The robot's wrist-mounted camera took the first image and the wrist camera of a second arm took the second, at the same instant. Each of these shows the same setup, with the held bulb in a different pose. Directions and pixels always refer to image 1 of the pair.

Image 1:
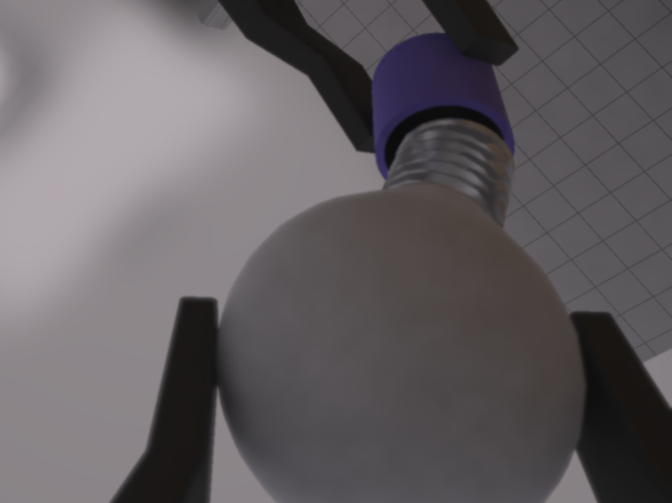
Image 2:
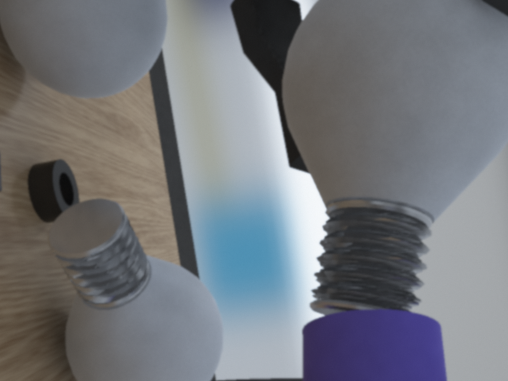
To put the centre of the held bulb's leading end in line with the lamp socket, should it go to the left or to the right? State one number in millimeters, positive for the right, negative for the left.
-2.4
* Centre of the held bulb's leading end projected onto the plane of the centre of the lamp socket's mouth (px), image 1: [454, 153]
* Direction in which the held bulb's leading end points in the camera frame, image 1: [0.46, -0.56, 0.69]
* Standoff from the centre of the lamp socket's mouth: 3.6 mm

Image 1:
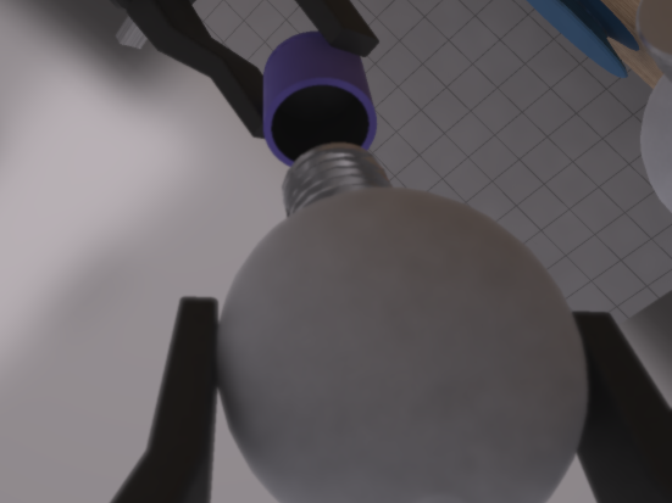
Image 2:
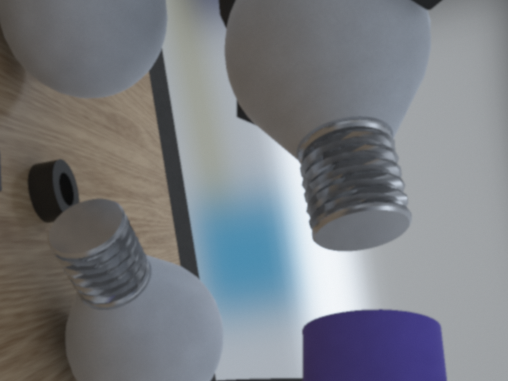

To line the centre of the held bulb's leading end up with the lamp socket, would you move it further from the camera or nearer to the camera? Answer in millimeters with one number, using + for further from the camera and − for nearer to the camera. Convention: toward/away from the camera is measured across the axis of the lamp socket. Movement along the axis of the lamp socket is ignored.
-1.3

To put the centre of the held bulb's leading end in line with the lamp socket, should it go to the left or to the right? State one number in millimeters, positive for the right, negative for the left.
-1.6

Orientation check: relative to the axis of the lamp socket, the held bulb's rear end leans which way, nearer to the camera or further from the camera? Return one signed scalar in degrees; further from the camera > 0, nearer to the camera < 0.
-6
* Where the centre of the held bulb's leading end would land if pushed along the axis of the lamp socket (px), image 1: [325, 130]
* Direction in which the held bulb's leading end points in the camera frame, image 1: [0.03, -0.45, 0.89]
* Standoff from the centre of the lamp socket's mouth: 26.5 mm

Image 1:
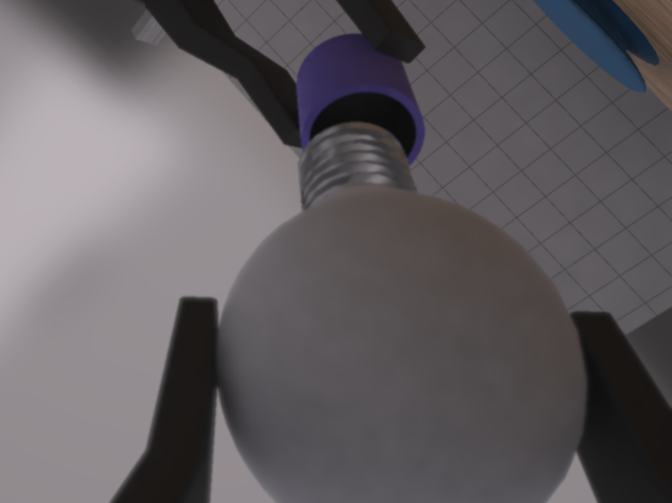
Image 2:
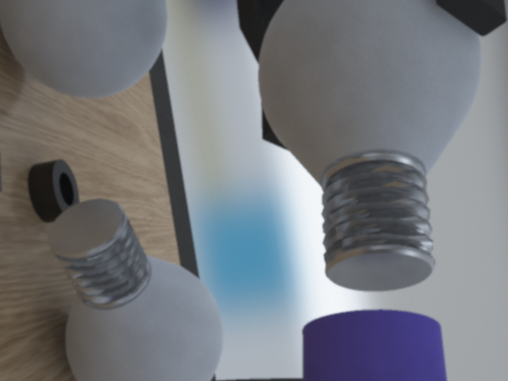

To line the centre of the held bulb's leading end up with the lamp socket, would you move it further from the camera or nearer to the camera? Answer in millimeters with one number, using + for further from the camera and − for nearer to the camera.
1.2

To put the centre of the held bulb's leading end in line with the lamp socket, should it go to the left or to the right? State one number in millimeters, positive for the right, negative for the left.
3.8

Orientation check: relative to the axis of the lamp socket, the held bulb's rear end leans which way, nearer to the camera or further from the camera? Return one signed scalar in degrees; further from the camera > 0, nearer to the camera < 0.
0
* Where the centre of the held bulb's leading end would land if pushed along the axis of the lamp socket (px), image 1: [346, 136]
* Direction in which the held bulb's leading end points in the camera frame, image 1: [0.09, -0.55, 0.83]
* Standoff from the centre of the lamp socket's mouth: 12.9 mm

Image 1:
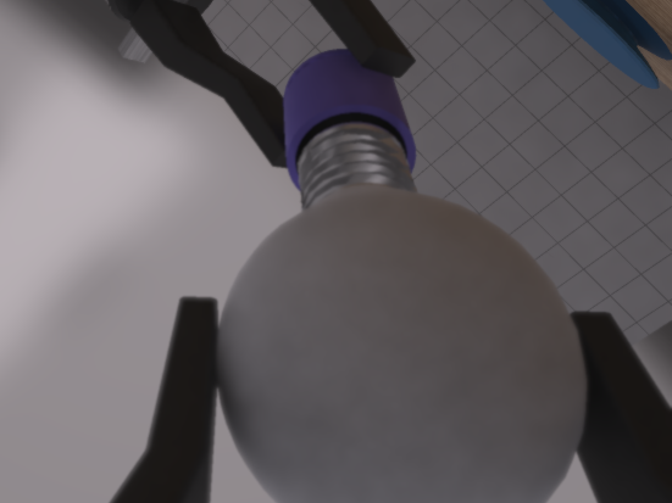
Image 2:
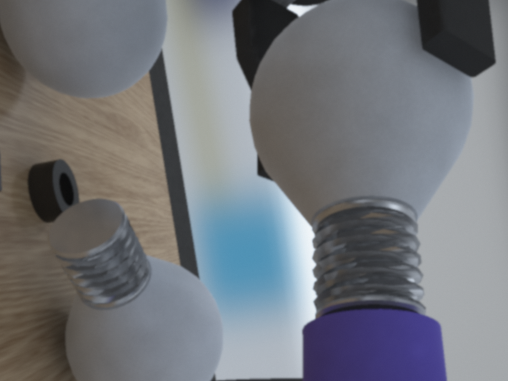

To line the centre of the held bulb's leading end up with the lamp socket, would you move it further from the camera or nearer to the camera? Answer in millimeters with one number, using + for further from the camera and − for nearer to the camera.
0.0

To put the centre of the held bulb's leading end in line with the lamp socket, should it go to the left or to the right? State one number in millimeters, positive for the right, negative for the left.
0.0

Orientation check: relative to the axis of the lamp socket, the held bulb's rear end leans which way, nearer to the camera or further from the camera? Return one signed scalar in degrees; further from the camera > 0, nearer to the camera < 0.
0
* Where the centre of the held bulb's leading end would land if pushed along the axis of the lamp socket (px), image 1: [350, 159]
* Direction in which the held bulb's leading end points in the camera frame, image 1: [0.09, -0.55, 0.83]
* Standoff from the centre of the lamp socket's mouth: 2.4 mm
